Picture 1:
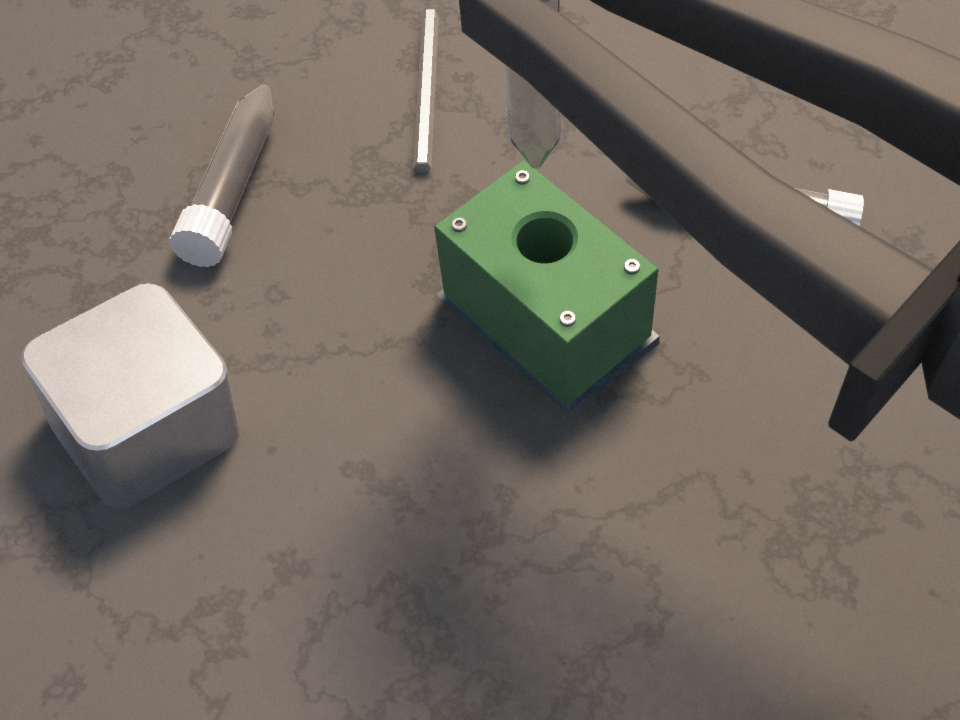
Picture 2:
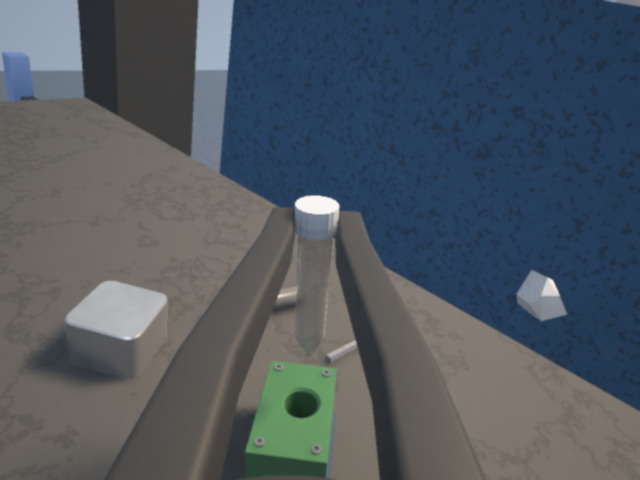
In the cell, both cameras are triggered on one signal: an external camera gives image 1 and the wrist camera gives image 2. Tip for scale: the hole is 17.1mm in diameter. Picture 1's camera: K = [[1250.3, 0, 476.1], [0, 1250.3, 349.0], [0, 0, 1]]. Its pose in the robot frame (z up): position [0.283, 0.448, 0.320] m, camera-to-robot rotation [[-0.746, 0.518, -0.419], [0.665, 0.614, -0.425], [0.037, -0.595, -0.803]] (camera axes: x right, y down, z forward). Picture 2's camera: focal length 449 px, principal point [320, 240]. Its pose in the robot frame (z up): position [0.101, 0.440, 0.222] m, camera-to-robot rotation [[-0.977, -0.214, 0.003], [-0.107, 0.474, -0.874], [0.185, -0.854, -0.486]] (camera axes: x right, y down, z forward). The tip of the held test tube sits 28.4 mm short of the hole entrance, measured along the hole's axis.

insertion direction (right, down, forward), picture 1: [0.06, 0.52, 0.85]
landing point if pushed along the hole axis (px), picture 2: [306, 395]
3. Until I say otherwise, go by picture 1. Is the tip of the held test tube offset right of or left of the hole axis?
left
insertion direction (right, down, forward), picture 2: [-0.06, 0.87, 0.48]
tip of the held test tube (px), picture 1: [536, 163]
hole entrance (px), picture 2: [301, 402]
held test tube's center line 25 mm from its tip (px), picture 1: [534, 102]
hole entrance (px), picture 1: [544, 237]
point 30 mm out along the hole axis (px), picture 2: [303, 358]
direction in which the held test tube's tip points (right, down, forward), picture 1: [0.06, 0.52, 0.85]
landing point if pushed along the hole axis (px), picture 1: [538, 224]
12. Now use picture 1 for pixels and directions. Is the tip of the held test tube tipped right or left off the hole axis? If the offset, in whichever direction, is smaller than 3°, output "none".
none
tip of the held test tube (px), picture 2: [308, 353]
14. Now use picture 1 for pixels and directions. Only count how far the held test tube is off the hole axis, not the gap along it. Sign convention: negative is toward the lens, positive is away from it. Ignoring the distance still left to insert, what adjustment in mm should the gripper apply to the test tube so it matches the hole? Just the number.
-4.8
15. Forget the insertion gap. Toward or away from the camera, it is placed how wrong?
Too far away from the camera
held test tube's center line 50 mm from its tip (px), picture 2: [313, 266]
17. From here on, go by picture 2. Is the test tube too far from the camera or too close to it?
Too far from the camera, by 4.7 mm.
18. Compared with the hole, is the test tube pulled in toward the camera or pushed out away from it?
Pushed out
